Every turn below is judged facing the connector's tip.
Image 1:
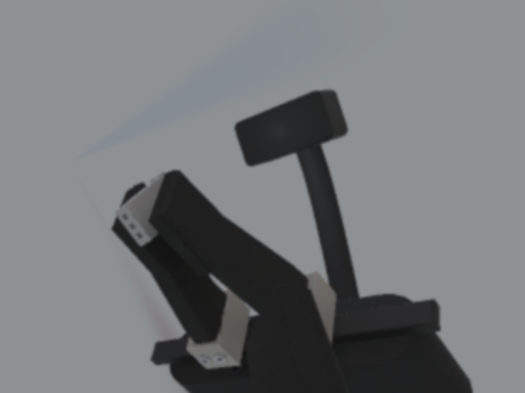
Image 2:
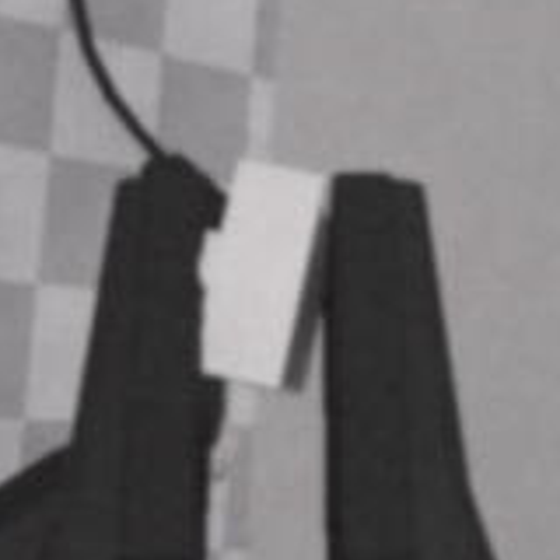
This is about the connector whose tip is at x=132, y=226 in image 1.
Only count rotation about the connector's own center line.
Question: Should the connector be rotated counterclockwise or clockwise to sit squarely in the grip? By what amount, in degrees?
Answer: clockwise, 12 degrees

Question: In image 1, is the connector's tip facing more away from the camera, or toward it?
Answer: toward
